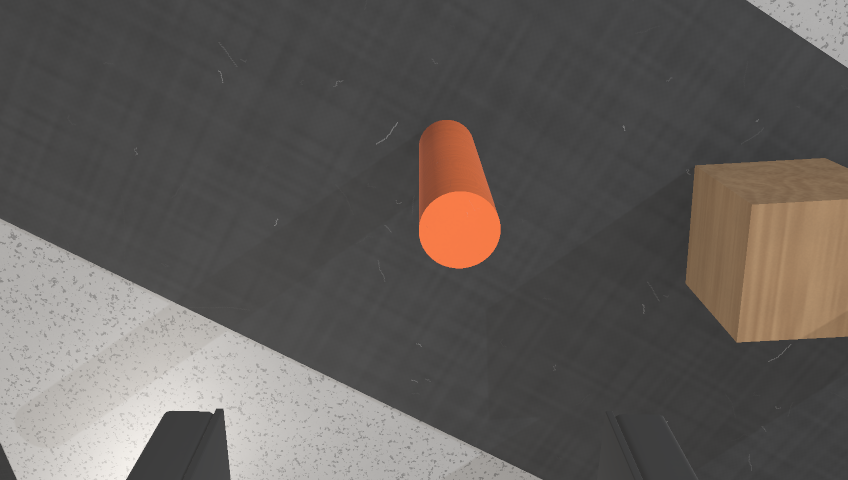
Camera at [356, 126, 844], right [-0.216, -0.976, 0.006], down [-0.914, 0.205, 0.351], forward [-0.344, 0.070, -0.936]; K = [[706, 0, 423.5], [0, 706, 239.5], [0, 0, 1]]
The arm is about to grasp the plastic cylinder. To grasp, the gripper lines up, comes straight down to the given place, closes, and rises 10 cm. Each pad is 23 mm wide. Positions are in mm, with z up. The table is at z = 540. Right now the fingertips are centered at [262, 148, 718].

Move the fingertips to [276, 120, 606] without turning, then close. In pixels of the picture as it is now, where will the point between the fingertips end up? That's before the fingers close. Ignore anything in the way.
[484, 206]

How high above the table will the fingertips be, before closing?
66 mm

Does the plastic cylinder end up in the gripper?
Yes
